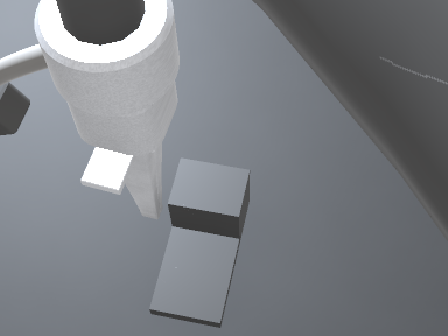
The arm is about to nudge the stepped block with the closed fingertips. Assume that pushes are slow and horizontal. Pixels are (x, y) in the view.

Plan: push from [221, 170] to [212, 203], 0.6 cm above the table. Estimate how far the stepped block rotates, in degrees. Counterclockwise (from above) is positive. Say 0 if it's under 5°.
0
